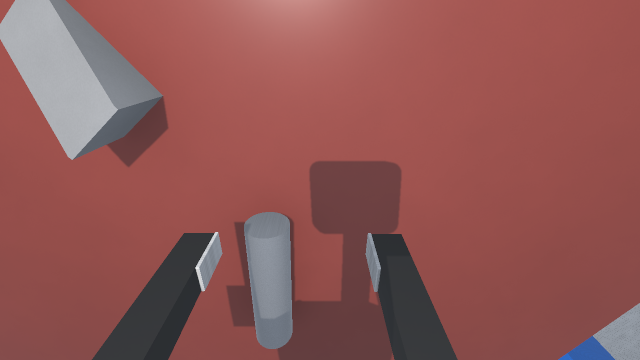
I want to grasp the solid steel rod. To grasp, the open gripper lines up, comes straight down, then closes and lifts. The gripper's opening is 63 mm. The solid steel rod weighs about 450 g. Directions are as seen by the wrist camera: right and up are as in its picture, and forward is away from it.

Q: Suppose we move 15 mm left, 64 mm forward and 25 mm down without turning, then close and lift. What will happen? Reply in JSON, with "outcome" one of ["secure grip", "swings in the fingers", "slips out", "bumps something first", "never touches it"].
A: {"outcome": "secure grip"}
